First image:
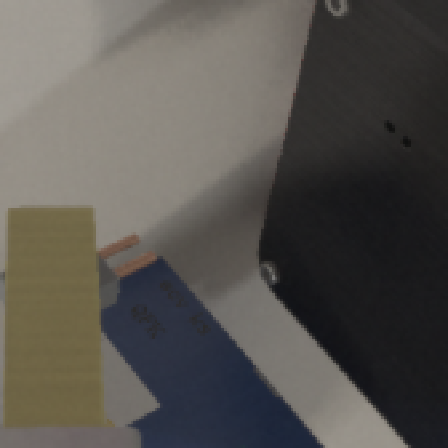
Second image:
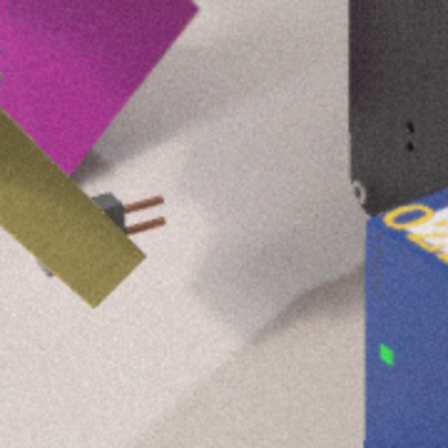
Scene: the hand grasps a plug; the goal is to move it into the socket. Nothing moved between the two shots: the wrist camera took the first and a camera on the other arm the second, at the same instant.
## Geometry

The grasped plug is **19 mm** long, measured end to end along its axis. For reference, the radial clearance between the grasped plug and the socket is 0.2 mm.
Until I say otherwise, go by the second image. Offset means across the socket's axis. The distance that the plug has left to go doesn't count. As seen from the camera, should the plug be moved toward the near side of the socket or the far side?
near
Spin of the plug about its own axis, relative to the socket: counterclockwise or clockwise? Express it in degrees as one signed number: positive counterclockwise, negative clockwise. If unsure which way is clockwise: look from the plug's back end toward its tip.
1.7
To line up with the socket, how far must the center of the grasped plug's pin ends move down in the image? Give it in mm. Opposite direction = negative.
0.4
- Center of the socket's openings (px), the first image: [397, 135]
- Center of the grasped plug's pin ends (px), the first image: [144, 247]
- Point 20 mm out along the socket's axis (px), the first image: [293, 184]
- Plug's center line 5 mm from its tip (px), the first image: [111, 262]
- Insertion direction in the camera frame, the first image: [0.86, -0.42, 0.30]
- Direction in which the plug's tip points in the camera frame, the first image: [0.85, -0.42, 0.32]
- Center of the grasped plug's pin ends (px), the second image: [163, 210]
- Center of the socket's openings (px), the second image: [410, 136]
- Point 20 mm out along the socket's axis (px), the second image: [309, 168]
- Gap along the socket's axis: 44.5 mm
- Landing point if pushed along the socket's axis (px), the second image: [404, 135]
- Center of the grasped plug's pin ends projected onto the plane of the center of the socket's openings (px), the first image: [398, 126]
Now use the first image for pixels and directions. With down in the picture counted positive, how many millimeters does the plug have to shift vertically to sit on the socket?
1.1 mm
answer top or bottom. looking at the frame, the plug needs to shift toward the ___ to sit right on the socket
bottom
